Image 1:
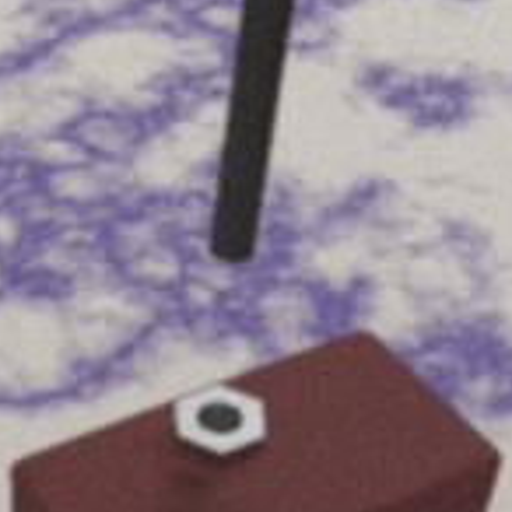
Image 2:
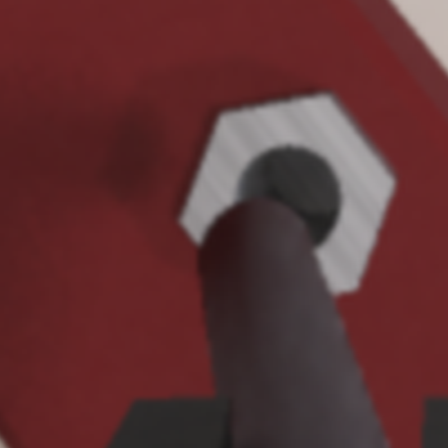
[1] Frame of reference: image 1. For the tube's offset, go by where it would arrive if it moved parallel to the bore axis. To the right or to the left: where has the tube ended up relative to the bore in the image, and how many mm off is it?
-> To the left, 1.0 mm
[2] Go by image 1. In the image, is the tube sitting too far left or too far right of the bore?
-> Left
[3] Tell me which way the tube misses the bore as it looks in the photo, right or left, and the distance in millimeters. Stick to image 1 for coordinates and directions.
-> Left, 1.0 millimeters
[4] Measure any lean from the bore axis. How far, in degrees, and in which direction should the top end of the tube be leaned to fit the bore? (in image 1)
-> 2° to the left
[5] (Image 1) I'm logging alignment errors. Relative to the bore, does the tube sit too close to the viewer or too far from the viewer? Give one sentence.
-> It sits too far from the viewer.
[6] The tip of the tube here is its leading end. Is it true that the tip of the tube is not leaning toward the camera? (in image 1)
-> No
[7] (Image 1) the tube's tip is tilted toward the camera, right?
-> yes
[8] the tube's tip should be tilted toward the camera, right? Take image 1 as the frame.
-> no
